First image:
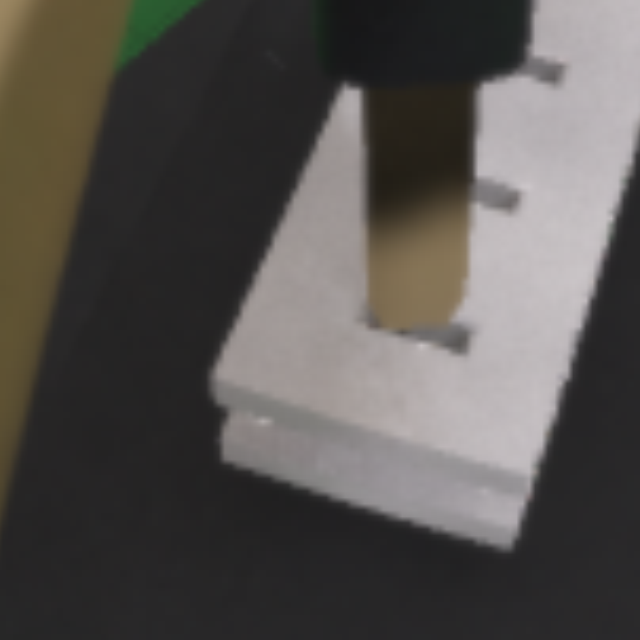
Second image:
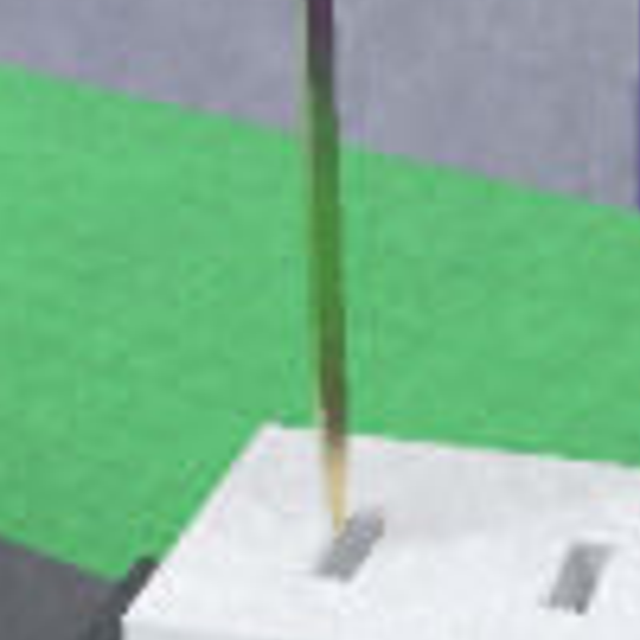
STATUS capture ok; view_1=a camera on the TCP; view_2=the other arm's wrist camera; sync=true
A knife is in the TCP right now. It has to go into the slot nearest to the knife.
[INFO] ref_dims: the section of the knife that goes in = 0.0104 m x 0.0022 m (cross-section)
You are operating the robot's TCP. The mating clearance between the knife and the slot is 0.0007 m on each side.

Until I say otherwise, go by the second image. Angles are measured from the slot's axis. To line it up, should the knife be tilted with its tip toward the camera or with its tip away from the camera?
Tilt it 2° with its tip away from the camera.

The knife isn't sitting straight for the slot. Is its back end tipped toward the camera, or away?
Away

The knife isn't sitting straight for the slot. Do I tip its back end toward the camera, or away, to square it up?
Toward

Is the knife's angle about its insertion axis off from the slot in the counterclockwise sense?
Yes.

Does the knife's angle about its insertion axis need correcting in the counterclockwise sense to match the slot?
No.

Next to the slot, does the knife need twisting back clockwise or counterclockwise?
clockwise

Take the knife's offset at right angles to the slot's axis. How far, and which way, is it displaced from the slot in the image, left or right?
1 mm left
